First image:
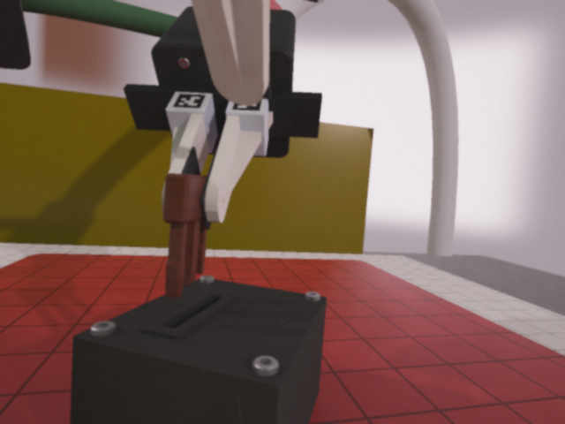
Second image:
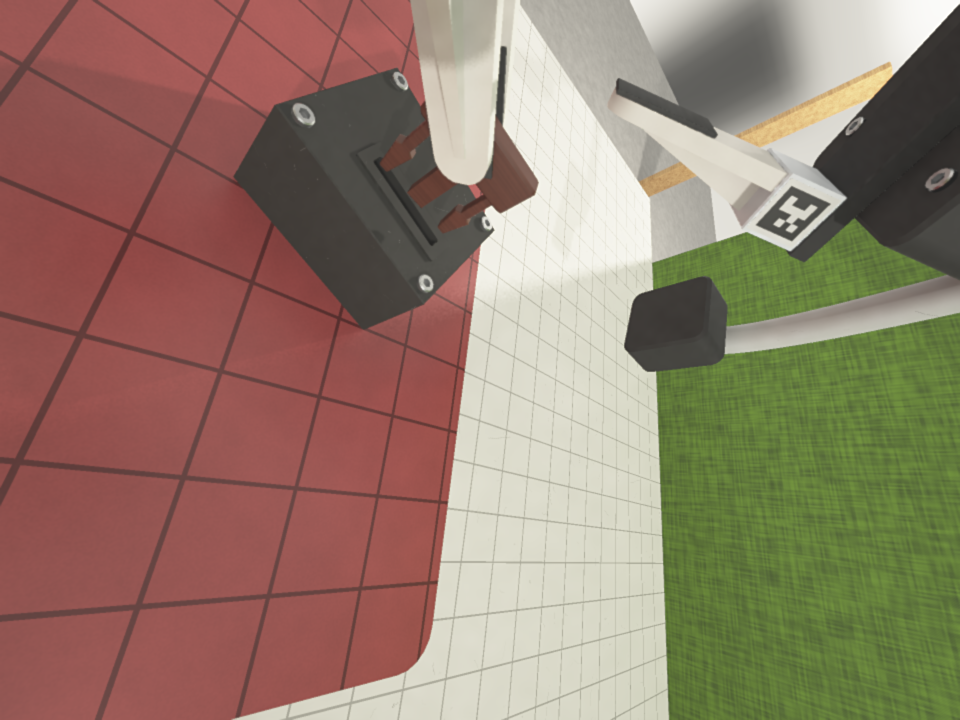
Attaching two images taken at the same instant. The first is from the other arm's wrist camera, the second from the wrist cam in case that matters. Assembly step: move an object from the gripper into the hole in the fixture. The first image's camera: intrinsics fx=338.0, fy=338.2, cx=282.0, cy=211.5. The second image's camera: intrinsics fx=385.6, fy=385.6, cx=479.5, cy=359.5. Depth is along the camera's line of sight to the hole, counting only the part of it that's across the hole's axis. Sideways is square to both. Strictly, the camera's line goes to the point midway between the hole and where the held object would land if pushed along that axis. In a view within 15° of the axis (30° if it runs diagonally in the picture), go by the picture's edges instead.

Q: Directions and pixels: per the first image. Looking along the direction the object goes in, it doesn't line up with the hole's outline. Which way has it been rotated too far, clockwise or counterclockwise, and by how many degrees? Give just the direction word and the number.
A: counterclockwise 15
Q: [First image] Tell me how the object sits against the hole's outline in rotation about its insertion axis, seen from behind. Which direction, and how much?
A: Counterclockwise, 15 degrees
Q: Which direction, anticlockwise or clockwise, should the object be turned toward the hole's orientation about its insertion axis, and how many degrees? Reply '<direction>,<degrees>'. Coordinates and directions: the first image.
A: clockwise,15
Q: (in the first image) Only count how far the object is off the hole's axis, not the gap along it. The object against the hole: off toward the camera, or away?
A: away
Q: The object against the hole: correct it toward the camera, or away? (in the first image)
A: toward the camera
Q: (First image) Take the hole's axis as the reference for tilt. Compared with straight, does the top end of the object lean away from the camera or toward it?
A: toward
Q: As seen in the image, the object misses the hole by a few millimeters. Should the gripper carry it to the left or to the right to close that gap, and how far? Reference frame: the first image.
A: To the right, 4 mm
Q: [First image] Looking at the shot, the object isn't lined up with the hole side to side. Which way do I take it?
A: Right
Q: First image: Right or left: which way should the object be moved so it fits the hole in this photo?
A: right
